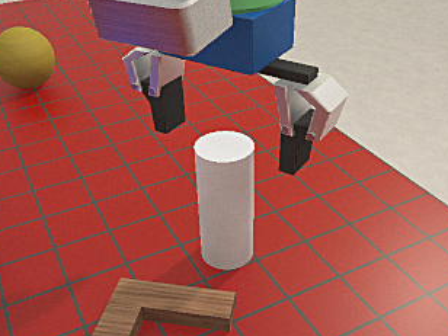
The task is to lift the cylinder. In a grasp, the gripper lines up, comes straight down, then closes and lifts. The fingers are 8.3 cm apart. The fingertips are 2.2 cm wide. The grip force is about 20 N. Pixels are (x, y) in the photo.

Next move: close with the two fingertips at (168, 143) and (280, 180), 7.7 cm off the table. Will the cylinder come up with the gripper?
Yes
